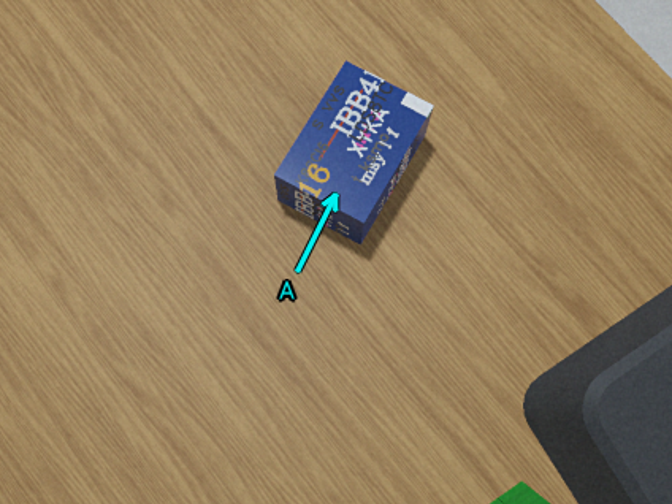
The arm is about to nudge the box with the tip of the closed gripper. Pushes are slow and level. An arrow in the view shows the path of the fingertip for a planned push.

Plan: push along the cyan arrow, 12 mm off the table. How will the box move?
It slides along with almost no turn.
